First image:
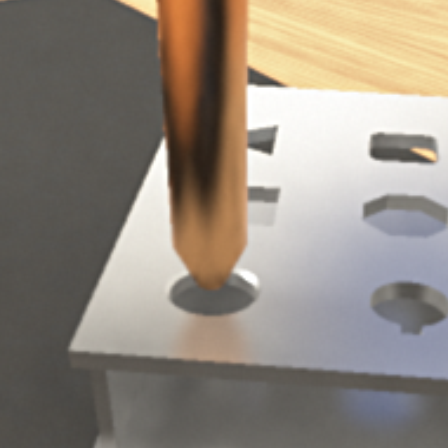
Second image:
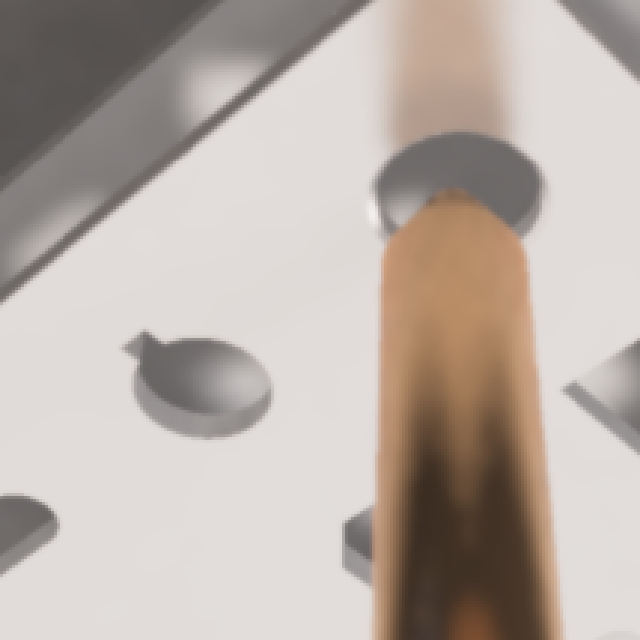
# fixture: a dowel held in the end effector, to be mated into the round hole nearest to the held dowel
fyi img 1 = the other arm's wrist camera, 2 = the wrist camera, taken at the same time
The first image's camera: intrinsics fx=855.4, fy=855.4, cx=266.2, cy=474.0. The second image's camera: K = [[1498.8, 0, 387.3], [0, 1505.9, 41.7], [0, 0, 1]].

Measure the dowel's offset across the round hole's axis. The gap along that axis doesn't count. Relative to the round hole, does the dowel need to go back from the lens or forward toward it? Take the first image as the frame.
Back from the lens, 1.2 mm.
